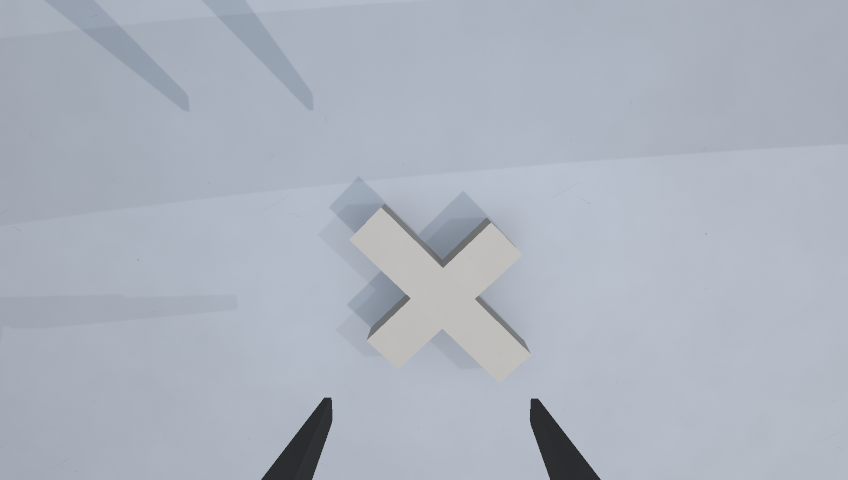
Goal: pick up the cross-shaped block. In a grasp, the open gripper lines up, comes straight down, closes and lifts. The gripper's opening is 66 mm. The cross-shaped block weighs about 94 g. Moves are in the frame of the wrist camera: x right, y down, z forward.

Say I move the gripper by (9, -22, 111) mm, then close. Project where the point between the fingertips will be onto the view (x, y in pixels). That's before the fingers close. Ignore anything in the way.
(442, 295)

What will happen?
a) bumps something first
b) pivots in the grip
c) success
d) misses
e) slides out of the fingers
c

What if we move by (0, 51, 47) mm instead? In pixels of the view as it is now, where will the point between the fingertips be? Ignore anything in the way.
(429, 478)

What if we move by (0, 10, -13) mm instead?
(431, 458)

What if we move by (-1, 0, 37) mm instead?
(426, 372)

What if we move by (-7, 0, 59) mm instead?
(415, 357)
